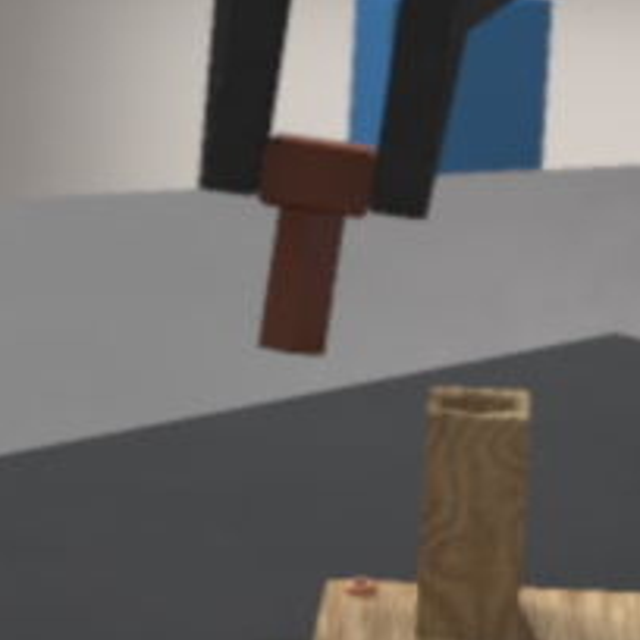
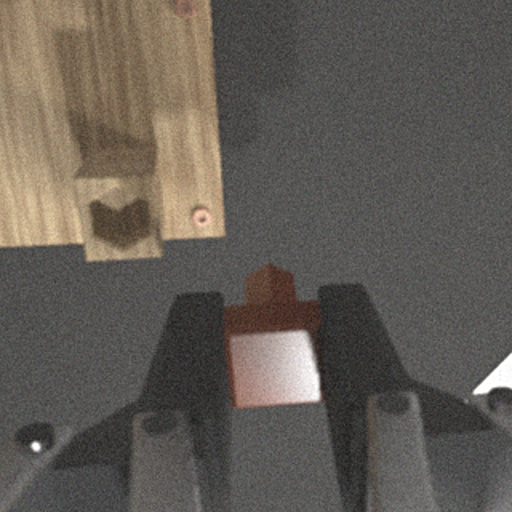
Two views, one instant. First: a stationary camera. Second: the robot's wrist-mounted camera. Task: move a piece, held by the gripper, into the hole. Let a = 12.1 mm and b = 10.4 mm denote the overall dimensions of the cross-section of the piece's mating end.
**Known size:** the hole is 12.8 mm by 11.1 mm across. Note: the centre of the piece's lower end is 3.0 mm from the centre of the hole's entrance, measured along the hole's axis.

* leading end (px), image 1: [291, 349]
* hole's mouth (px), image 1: [479, 402]
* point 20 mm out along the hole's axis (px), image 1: [487, 271]
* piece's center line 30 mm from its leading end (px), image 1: [320, 159]
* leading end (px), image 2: [270, 287]
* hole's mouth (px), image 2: [119, 219]
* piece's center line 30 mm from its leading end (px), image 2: [275, 361]
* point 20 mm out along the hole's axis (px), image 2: [110, 248]
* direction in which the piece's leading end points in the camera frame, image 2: [-0.14, -0.50, 0.85]
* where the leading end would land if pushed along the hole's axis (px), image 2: [268, 283]
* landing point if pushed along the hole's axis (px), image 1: [290, 367]

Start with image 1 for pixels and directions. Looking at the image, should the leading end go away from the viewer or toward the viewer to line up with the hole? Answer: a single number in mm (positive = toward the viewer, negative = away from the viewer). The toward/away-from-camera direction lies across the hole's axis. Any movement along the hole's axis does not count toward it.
16.9

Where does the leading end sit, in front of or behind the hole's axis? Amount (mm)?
behind, 16.9 mm

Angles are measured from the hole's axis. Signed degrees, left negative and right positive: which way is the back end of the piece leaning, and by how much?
+5.4°

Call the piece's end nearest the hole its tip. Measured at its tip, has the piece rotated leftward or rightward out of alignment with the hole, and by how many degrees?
Leftward, 5.4°

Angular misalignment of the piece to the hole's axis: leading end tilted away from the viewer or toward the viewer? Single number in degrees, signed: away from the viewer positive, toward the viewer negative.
-5.1

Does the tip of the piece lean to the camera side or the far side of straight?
It leans to the camera side, by 5.1°.
